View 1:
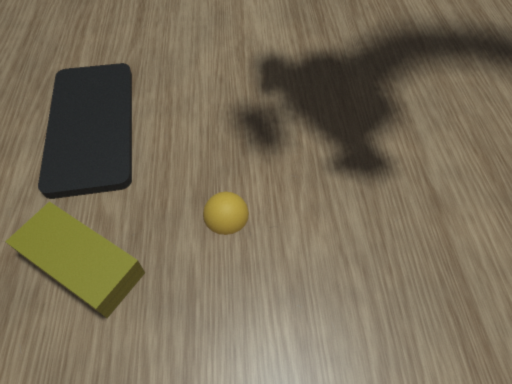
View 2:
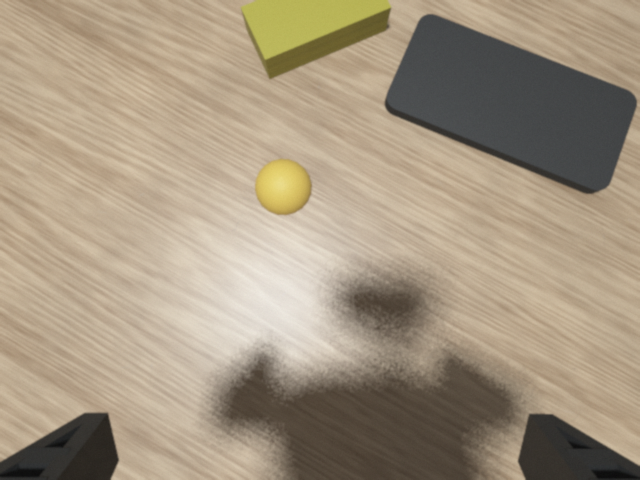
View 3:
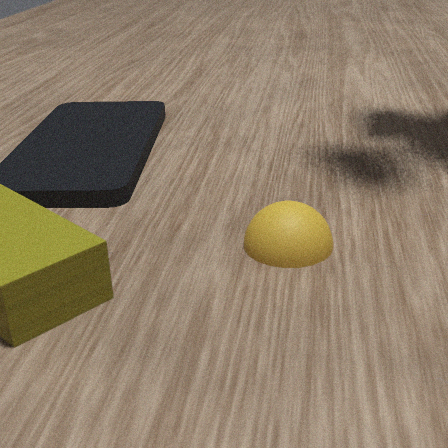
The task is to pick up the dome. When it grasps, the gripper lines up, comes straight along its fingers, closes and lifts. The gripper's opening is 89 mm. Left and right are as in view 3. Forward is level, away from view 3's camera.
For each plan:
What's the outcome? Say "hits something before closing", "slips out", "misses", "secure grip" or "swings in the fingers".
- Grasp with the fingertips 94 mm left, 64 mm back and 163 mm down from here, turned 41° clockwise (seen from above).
secure grip
